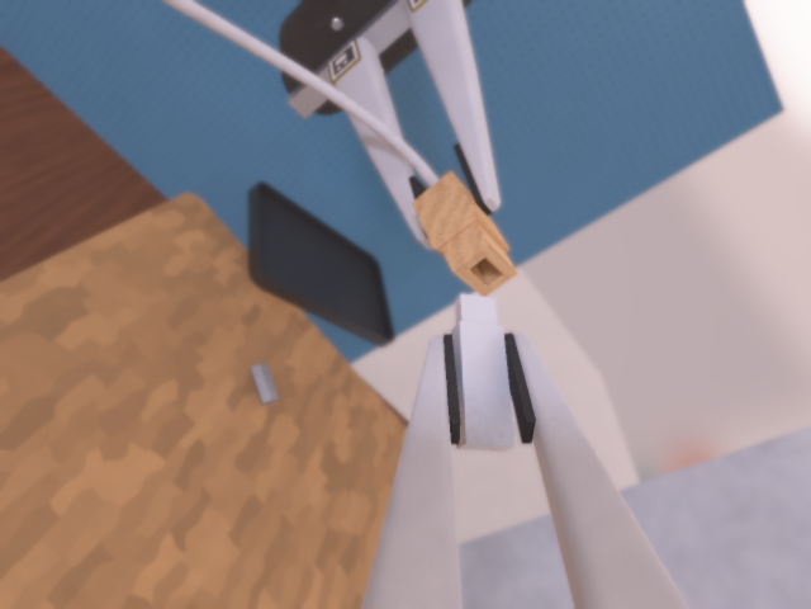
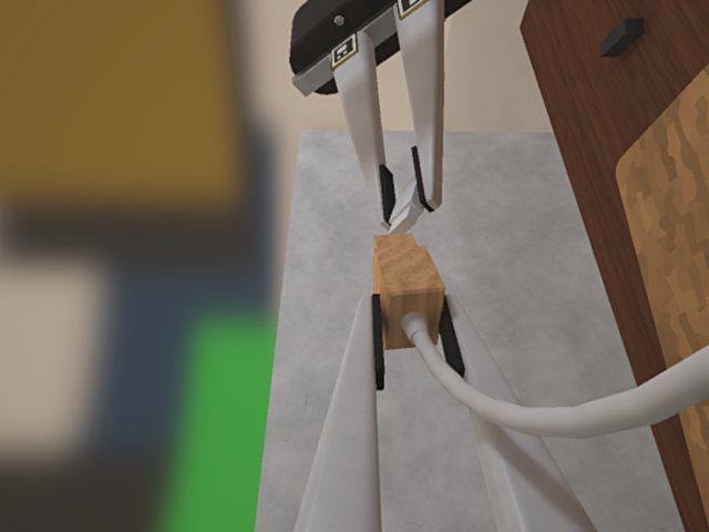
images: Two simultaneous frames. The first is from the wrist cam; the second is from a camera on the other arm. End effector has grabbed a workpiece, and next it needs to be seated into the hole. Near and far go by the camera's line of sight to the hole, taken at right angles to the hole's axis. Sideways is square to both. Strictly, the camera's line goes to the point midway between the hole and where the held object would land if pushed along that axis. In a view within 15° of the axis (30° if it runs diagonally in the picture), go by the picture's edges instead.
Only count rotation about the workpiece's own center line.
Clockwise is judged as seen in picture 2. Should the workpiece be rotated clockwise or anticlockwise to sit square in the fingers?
clockwise

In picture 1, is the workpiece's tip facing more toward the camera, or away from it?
away

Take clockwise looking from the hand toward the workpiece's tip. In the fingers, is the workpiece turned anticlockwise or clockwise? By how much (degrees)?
18 deg clockwise
